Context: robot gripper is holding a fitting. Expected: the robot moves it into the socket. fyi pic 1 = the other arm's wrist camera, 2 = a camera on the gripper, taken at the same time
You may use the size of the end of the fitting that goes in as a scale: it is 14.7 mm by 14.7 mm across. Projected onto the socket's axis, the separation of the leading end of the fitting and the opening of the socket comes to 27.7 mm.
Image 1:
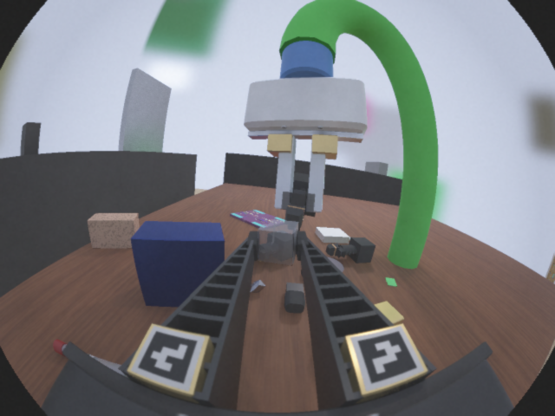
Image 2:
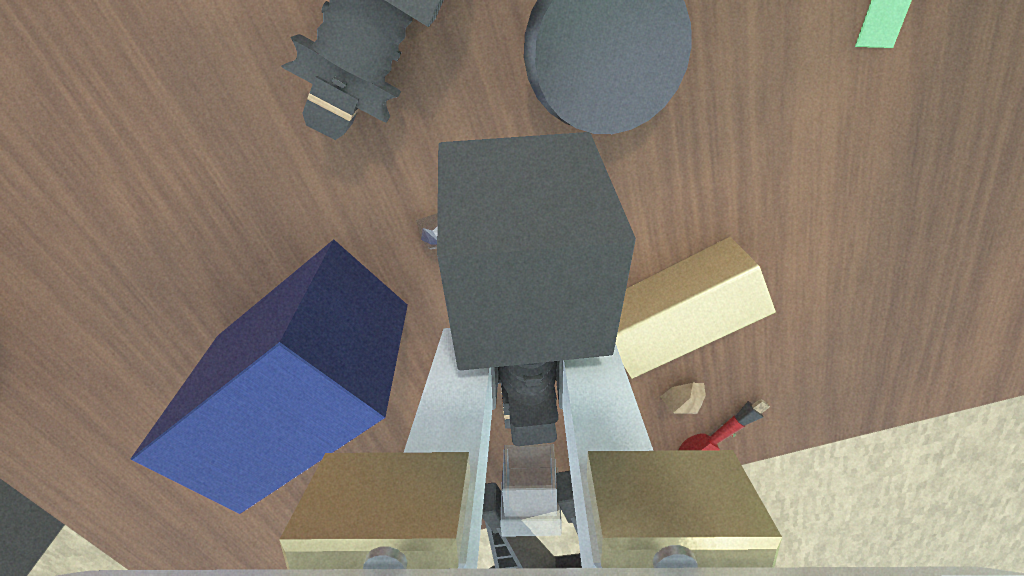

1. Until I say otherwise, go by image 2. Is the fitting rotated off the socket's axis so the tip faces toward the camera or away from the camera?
Away
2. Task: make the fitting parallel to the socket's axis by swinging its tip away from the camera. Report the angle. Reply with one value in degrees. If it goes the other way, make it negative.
-11
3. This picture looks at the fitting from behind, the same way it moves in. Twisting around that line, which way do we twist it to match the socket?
Clockwise.
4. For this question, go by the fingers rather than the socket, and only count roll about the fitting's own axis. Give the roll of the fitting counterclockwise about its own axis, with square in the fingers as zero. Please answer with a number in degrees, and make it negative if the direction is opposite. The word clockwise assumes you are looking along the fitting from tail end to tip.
6
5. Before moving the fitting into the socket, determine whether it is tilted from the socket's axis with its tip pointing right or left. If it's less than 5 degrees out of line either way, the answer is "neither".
neither
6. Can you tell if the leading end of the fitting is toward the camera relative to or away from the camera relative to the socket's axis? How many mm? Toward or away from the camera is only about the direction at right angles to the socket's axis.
1 mm toward
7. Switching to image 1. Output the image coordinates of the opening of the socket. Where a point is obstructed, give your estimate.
(285, 232)
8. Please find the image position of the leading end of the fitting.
(292, 220)
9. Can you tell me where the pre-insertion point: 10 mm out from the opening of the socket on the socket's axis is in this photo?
(288, 228)
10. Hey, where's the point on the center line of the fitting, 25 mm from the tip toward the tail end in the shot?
(298, 208)
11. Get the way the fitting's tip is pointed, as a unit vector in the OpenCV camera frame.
[-0.27, 0.40, -0.87]
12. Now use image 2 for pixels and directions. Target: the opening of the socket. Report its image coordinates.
(529, 465)
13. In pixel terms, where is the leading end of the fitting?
(527, 411)
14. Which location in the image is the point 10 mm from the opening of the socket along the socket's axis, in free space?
(528, 446)
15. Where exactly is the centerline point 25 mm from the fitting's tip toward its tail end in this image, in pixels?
(526, 363)
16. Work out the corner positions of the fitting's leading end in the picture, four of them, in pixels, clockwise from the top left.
(508, 398), (541, 394), (546, 424), (512, 428)
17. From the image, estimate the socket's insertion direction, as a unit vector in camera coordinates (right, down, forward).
[0.04, 0.82, 0.56]
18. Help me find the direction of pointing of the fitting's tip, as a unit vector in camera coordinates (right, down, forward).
[0.02, 0.70, 0.71]
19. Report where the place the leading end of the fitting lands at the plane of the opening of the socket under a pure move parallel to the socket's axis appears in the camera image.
(529, 466)
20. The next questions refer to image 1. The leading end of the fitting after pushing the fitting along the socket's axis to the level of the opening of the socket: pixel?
(285, 231)
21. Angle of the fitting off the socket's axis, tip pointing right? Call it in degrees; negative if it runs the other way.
-1
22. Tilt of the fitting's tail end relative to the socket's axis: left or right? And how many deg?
1 degree right
